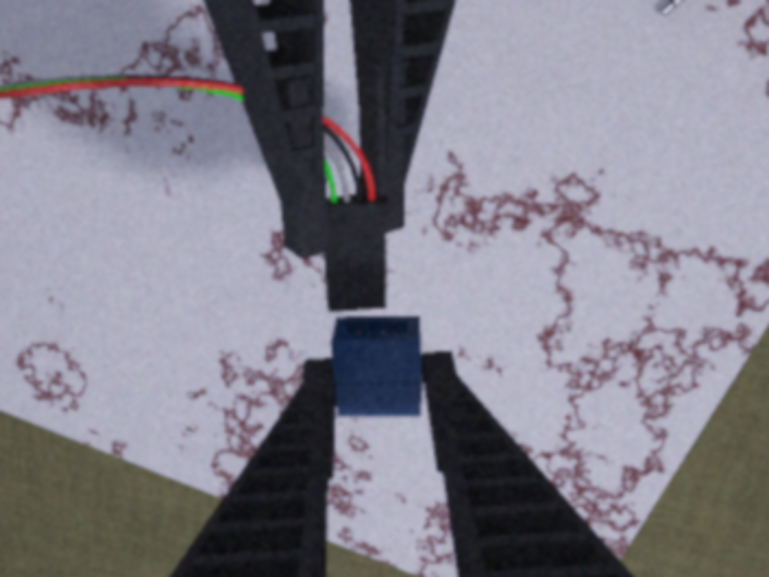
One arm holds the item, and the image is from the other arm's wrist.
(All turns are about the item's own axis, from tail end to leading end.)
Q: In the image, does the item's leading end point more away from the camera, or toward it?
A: away
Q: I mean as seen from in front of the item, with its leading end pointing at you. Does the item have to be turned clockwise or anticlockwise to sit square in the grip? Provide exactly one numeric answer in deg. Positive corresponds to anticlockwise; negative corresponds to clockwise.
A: -28
